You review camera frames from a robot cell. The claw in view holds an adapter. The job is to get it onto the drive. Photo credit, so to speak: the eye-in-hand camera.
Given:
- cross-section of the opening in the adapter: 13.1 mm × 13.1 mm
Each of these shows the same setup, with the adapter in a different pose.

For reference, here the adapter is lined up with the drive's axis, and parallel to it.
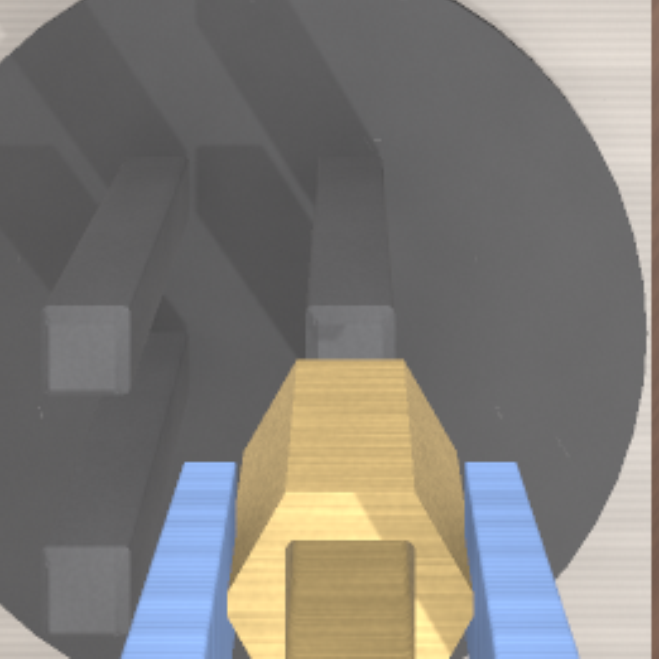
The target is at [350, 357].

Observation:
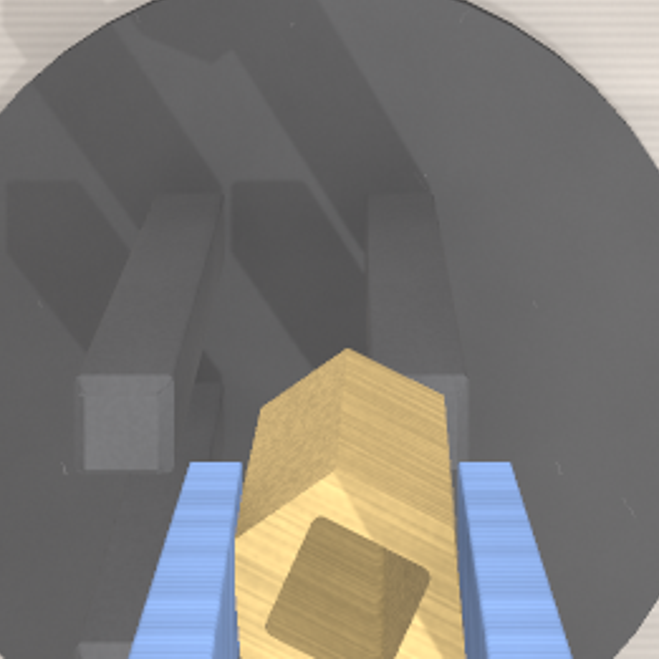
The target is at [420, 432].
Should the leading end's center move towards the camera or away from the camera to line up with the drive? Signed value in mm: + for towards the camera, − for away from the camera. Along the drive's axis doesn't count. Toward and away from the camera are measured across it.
-1

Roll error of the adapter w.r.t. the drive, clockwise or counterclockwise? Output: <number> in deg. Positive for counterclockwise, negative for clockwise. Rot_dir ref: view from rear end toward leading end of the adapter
-24.8

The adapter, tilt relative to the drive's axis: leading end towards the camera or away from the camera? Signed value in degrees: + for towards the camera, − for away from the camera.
-2.2

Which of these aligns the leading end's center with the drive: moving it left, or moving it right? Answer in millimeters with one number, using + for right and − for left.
8
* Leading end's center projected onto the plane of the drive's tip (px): [356, 432]

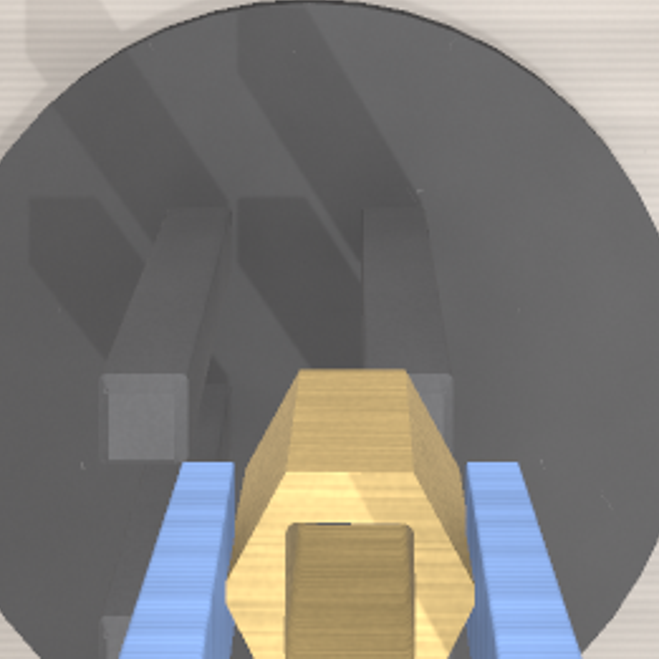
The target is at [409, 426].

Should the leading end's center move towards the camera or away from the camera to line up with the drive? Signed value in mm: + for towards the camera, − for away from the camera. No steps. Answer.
-8

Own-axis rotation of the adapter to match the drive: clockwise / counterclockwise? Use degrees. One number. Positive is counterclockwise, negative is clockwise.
0.0

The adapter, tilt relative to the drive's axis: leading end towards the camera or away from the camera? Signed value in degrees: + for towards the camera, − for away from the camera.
-7.1

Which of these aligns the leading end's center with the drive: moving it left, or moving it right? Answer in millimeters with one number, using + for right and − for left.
8
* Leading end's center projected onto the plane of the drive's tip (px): [352, 374]

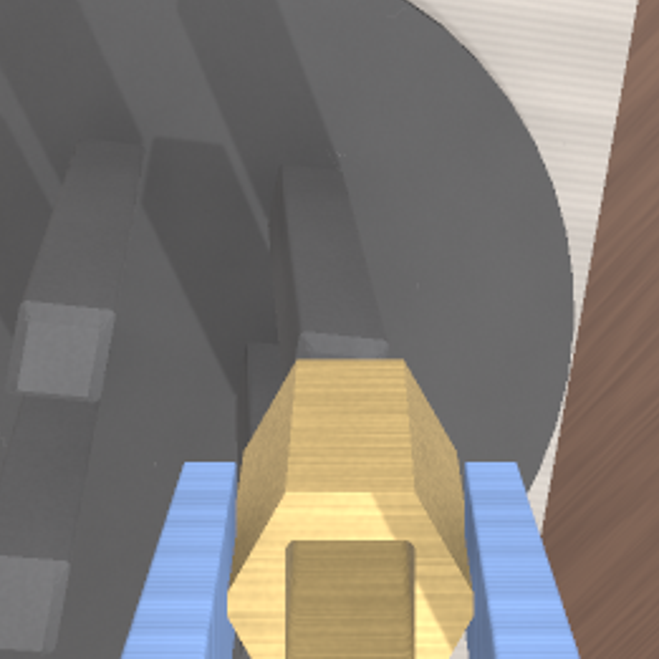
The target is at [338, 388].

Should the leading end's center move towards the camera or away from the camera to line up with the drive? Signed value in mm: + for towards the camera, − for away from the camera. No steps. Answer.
-2

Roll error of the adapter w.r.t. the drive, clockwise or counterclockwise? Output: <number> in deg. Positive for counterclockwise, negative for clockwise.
10.2

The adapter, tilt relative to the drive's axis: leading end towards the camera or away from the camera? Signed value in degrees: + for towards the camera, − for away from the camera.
-2.6
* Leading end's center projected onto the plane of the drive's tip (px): [337, 376]

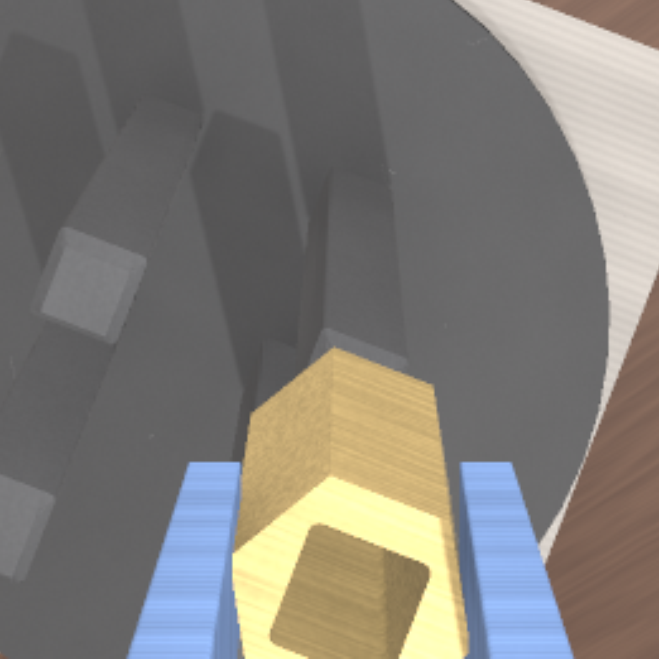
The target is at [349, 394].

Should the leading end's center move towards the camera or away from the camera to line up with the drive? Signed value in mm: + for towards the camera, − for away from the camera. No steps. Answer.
0

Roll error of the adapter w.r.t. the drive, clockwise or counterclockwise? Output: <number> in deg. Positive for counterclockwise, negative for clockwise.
0.0

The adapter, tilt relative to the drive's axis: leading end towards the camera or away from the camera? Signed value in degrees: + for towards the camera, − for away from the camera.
-0.2

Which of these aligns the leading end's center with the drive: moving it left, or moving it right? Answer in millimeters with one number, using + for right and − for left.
0
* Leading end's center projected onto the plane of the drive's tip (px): [350, 395]

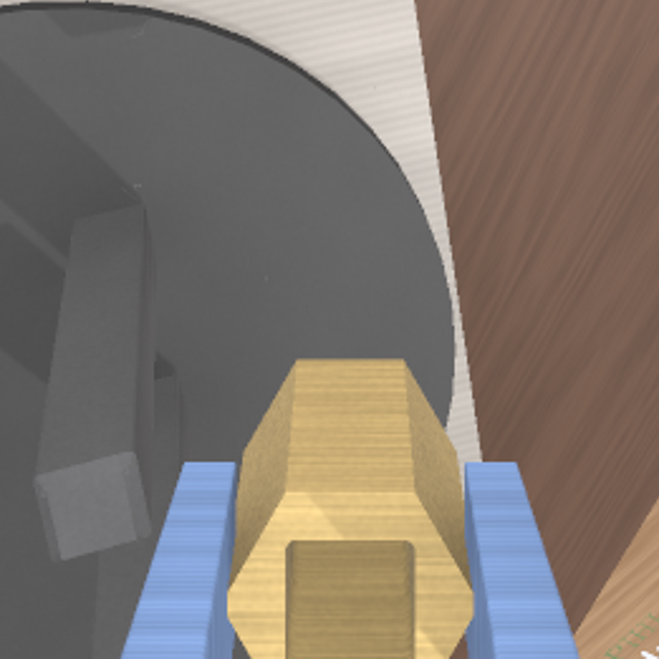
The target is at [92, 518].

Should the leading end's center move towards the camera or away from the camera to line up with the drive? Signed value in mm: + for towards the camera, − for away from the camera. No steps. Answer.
-9

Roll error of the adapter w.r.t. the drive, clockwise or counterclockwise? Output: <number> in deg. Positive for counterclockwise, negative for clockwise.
-9.3

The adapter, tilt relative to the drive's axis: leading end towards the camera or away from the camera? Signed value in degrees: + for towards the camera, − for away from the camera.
-8.4

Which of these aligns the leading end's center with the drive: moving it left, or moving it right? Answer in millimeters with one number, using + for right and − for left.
-32
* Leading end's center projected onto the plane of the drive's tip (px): [342, 414]

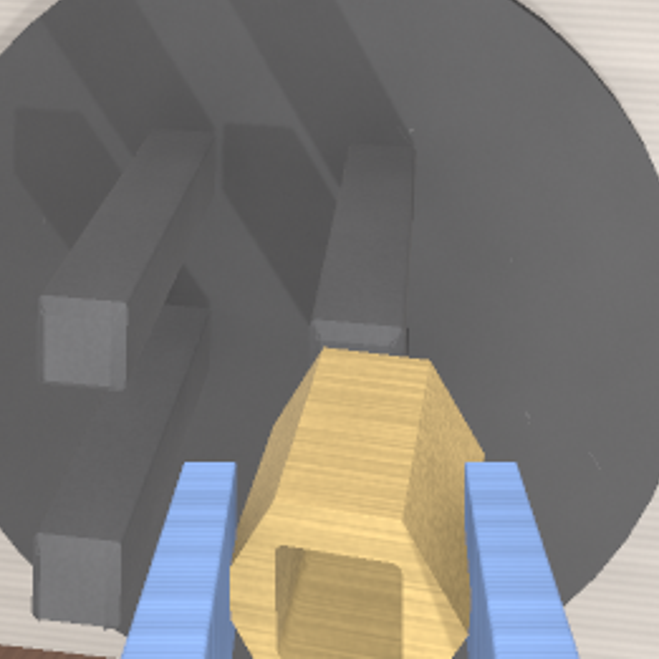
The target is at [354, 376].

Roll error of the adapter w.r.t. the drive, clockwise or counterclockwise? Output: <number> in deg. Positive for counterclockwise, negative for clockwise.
2.2

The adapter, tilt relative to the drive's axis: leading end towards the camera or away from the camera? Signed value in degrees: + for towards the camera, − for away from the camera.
4.2

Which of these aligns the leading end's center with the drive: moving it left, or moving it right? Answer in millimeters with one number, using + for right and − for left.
-4
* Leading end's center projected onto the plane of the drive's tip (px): [383, 380]

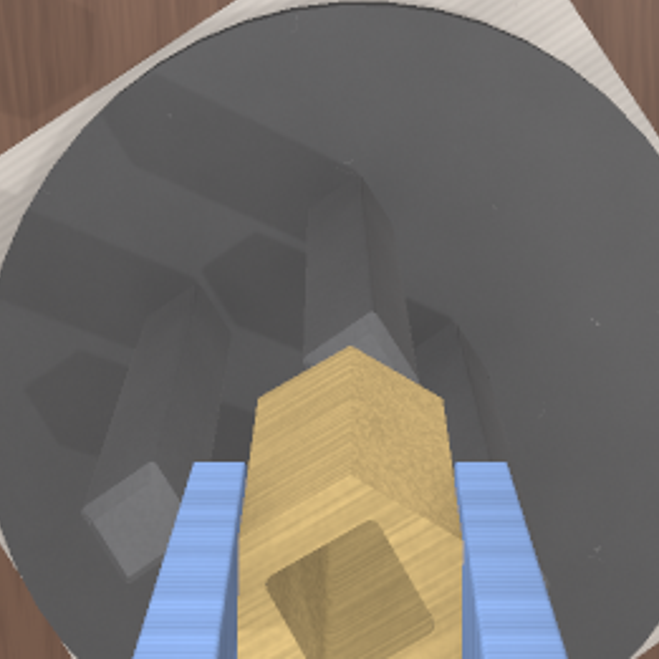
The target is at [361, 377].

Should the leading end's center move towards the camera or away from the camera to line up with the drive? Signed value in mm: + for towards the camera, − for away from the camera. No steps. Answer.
-3

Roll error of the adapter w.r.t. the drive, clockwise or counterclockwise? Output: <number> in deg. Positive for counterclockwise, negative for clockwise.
-3.3

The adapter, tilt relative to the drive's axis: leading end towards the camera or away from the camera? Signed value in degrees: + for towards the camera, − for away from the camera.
2.4

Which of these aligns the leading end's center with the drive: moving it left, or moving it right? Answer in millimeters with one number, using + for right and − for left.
2
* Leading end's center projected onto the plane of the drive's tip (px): [345, 354]
